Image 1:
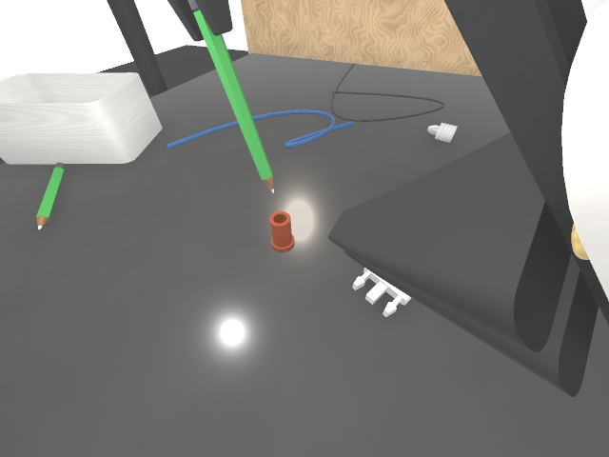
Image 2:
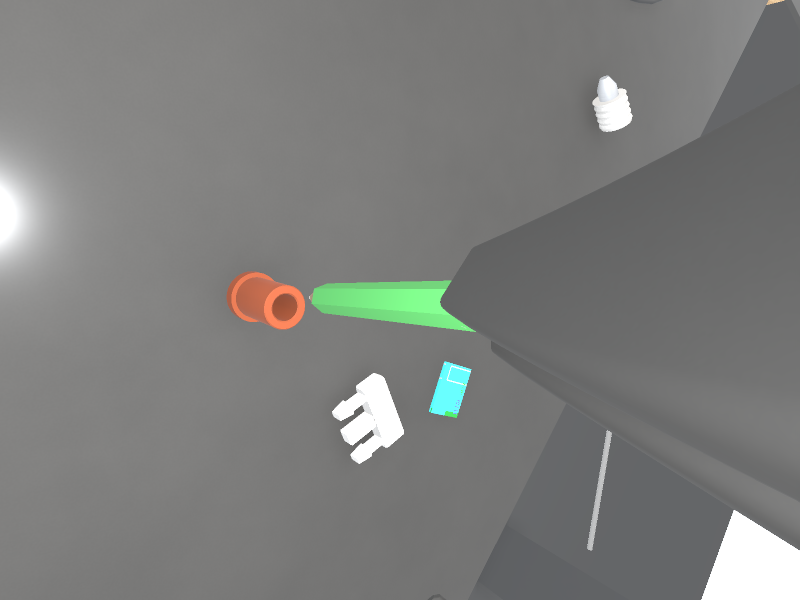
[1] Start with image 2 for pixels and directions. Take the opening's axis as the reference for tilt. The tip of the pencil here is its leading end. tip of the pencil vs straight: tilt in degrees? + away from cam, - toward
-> +13°

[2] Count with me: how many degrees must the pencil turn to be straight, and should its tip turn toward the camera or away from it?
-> 13 degrees, toward the camera.

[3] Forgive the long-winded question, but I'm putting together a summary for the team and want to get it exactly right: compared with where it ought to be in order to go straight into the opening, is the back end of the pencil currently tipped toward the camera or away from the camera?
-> Toward

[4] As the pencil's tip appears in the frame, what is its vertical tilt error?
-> Tip tilted down

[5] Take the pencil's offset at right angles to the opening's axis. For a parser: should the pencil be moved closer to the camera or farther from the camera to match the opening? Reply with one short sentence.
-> It should be moved farther from the camera.

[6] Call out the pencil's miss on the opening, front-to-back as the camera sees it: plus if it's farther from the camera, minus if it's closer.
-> -4.0 mm

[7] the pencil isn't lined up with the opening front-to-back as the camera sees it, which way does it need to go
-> back, away from the camera

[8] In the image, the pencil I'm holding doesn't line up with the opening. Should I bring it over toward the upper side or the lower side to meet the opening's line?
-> lower

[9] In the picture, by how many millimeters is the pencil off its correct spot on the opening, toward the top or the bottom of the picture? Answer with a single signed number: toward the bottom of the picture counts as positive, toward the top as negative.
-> -6.5 mm
